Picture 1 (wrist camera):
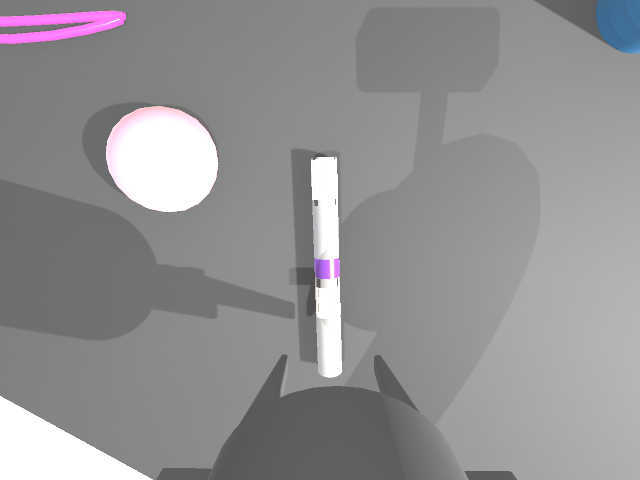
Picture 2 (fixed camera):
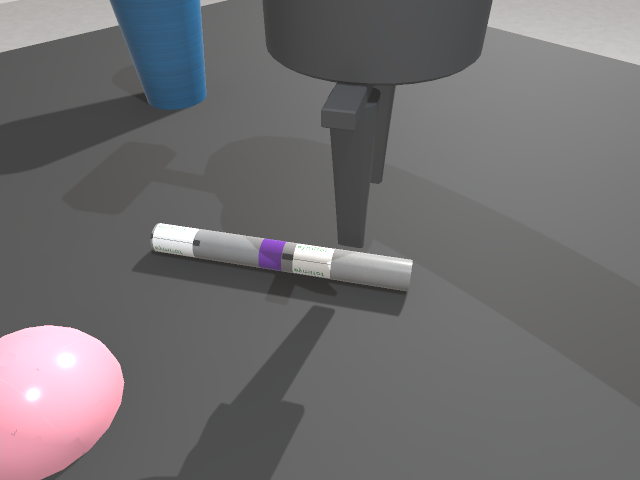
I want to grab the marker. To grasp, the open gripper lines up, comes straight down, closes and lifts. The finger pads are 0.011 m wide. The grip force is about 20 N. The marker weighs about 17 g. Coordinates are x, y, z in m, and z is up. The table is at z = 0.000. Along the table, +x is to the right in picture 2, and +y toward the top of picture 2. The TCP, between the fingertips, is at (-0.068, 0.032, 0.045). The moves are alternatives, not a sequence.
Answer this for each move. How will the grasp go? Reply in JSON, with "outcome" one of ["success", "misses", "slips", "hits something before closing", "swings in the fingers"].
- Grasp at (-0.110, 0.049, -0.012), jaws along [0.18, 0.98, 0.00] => {"outcome": "hits something before closing"}
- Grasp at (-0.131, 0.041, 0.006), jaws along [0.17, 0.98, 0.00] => {"outcome": "success"}
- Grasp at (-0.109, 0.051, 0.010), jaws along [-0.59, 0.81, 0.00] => {"outcome": "hits something before closing"}
